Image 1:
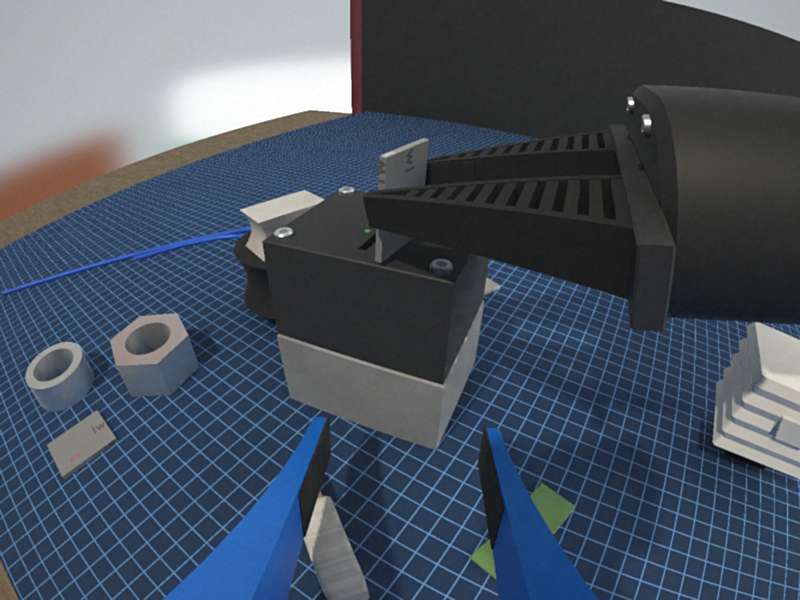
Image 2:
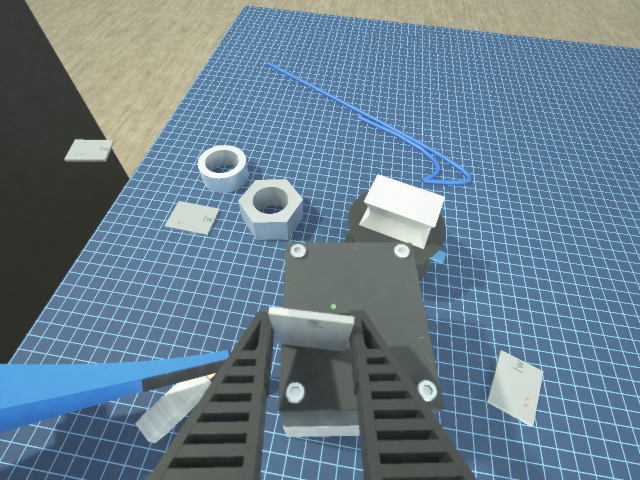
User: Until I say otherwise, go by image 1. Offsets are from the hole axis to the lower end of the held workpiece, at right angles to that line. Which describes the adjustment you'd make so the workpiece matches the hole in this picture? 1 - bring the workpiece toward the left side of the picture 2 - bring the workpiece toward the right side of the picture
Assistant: 1

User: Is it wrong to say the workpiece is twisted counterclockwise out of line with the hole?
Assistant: Yes

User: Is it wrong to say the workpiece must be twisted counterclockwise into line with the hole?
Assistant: No

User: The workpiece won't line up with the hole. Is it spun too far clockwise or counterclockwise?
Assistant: It's spun 8° too far clockwise.

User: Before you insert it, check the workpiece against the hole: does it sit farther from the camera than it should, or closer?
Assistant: Closer

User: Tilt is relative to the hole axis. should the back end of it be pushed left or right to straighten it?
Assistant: left

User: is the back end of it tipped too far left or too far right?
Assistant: right

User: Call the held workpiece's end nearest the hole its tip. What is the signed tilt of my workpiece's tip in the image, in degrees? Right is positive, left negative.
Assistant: -3°

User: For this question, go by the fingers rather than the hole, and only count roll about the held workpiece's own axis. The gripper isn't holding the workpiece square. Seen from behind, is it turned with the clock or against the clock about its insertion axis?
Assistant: It's turned with the clock.

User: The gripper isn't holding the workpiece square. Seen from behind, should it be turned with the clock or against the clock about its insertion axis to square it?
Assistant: It should be turned against the clock.

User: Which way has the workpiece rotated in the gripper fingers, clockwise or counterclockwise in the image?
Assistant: Clockwise

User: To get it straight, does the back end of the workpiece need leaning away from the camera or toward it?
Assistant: Away from the camera
